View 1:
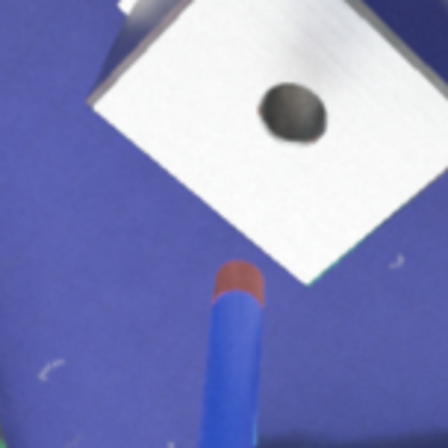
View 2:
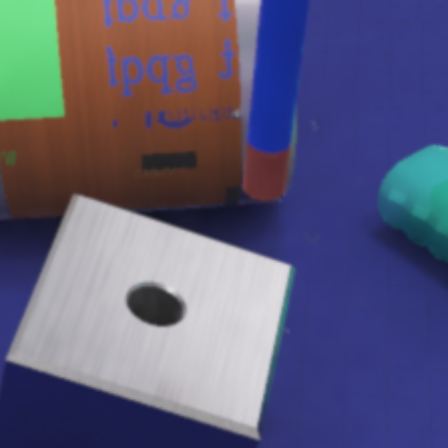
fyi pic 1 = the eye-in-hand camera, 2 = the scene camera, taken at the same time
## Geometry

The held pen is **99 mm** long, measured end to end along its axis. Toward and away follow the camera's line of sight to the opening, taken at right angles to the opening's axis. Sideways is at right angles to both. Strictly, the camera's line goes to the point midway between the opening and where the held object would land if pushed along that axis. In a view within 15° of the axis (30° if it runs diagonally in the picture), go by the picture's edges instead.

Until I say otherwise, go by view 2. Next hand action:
Tilt the held pen's back end 11° to the right, pivoting on its leading end. Move the held pen 11 mm to the left and 5 mm nearer to the camera. Then push it straight in.
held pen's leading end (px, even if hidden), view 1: (240, 279)
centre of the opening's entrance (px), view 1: (292, 116)
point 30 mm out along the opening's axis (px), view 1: (259, 227)
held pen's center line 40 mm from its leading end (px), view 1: (227, 431)
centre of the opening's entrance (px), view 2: (156, 303)
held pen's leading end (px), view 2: (263, 192)
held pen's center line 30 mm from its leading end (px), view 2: (282, 21)
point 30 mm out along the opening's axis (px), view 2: (197, 170)
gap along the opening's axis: 26 mm
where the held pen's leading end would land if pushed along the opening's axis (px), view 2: (222, 305)
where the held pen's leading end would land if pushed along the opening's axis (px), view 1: (269, 180)
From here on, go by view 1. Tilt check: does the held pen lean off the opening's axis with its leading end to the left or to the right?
left
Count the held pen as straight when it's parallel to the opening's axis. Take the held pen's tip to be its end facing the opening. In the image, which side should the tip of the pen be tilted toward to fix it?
Right
